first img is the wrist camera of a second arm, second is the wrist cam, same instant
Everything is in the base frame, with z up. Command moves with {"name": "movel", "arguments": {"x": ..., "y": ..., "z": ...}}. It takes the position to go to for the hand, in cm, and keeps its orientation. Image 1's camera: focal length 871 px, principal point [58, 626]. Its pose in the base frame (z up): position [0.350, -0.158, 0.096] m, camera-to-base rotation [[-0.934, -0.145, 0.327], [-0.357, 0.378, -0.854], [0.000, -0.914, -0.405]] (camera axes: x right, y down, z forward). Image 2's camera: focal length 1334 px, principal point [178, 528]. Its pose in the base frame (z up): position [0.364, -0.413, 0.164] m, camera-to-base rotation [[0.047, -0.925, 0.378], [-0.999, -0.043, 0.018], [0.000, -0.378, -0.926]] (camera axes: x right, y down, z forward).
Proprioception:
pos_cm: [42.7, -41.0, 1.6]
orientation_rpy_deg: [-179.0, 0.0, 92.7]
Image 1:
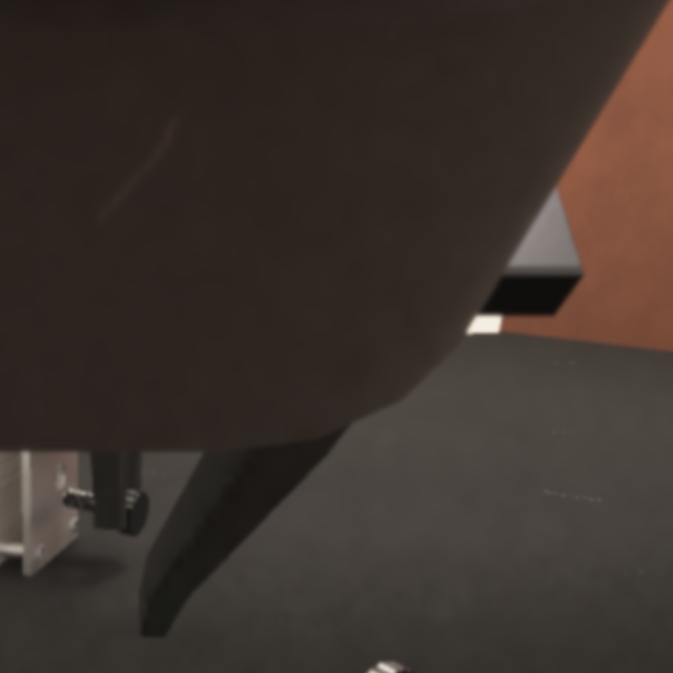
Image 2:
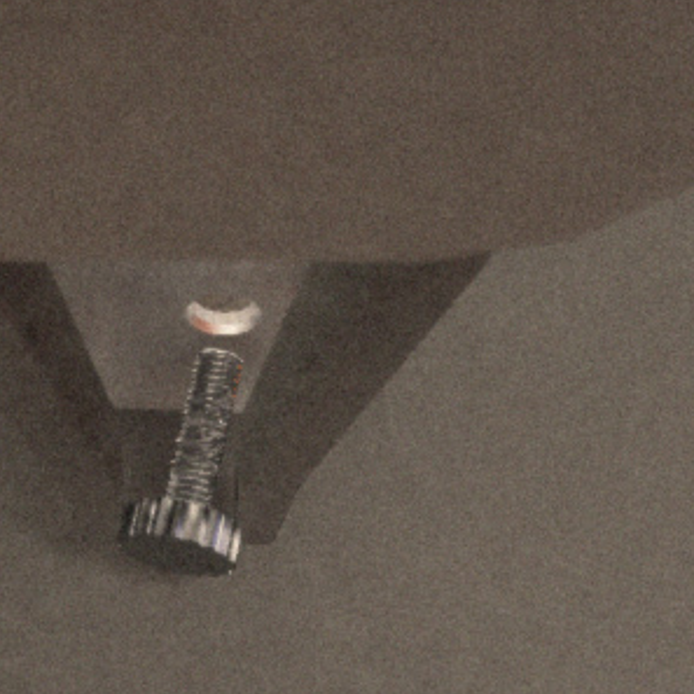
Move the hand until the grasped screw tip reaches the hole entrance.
{"name": "movel", "arguments": {"x": 42.9, "y": -41.0, "z": 2.3}}
